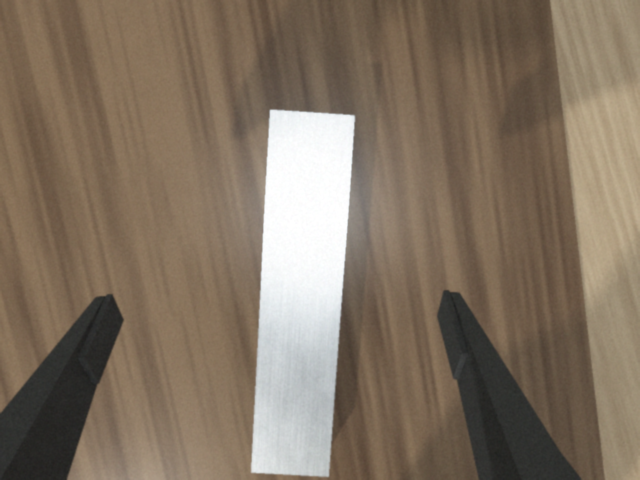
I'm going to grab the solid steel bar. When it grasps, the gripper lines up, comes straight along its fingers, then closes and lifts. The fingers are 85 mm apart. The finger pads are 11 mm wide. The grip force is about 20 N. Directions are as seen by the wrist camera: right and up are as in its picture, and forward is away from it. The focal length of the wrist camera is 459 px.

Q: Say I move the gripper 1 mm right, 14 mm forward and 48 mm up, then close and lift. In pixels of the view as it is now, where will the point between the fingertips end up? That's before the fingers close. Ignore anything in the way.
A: [288, 135]

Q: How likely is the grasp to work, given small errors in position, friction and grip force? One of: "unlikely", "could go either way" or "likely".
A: unlikely

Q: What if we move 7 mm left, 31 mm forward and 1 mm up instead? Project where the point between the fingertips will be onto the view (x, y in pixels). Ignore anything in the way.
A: [266, 289]
